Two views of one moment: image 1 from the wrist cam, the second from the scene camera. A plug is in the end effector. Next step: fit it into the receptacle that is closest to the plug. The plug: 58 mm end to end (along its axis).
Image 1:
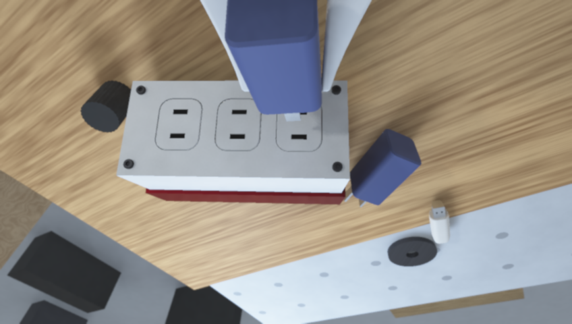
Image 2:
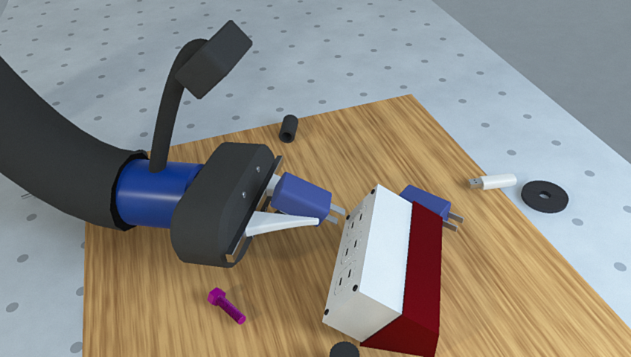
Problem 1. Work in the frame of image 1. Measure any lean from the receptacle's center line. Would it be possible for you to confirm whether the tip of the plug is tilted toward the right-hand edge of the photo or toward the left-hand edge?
It is tilted toward the right-hand edge.

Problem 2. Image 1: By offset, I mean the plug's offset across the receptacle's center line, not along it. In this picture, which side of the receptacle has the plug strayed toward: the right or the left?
It has strayed toward the left.

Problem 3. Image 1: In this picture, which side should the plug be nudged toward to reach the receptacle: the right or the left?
It should be nudged toward the right.

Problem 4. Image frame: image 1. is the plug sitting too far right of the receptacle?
no

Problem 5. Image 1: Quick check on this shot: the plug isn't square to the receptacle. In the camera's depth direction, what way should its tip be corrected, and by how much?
Away from the camera, 2°

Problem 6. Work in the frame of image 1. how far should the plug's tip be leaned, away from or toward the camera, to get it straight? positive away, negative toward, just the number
+2°

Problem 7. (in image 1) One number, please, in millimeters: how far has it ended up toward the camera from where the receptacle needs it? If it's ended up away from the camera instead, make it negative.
-3 mm

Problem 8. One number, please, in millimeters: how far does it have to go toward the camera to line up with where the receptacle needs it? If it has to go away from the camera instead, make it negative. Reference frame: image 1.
+3 mm
